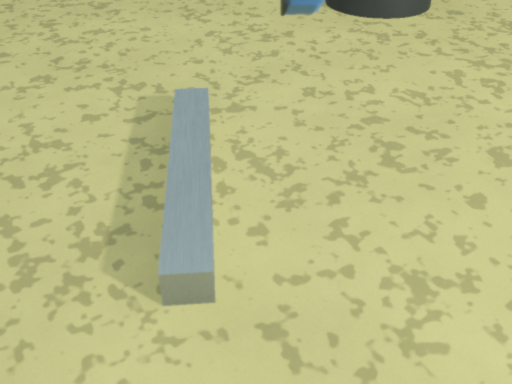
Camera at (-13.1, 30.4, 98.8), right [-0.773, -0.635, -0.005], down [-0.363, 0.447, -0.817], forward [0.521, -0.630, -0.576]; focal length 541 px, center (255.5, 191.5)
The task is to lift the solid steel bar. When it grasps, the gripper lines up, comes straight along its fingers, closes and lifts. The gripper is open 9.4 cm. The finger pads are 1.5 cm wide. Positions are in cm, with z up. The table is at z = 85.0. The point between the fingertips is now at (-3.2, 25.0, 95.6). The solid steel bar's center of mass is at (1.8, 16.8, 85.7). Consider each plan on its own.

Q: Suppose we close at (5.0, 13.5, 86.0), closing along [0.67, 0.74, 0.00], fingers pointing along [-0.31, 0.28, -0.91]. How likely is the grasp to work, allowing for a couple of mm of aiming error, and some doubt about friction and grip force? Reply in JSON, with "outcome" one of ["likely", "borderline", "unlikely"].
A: {"outcome": "likely"}

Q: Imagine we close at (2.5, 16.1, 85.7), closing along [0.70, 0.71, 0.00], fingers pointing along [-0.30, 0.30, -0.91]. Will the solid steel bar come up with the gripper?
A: Yes.

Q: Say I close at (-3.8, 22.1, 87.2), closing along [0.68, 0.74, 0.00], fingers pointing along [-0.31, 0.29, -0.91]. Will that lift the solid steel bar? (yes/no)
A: no

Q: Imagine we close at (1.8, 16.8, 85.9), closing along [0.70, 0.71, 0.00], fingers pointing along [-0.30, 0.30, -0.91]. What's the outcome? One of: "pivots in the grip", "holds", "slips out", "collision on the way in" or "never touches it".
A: holds

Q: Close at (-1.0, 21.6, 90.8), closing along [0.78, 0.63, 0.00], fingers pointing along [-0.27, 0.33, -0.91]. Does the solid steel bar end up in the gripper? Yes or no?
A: No

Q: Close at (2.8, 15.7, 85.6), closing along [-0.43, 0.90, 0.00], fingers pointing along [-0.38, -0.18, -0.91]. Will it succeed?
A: No.

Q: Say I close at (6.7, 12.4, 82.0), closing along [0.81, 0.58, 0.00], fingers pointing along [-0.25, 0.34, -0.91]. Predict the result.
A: A finger hits the table on the way in.
